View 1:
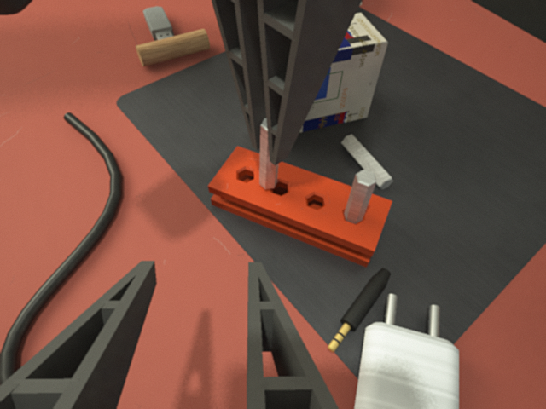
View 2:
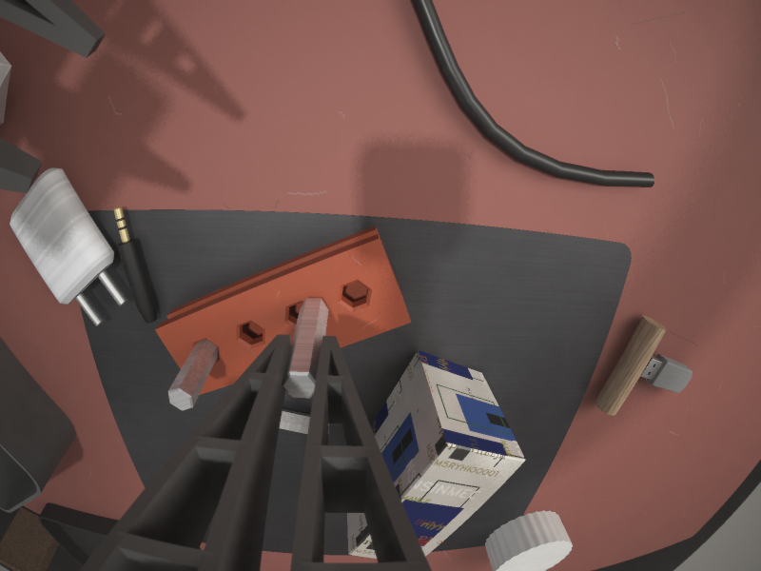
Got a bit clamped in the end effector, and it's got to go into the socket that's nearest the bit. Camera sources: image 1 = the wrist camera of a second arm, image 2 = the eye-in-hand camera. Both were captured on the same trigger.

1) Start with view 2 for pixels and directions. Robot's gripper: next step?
Turn the bit 23 deg anticlockwise, as seen from its rear end. Move the bit 4.2 mm to the left and 5.0 mm further from the camera. Then push it straight in.
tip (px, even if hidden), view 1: (268, 183)
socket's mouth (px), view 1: (280, 187)
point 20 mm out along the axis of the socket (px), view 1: (281, 161)
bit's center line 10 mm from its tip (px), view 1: (268, 170)
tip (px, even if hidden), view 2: (314, 308)
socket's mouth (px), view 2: (300, 316)
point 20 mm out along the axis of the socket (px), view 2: (293, 347)
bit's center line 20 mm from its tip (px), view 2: (308, 341)
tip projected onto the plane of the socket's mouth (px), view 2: (314, 306)
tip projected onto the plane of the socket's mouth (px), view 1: (268, 185)
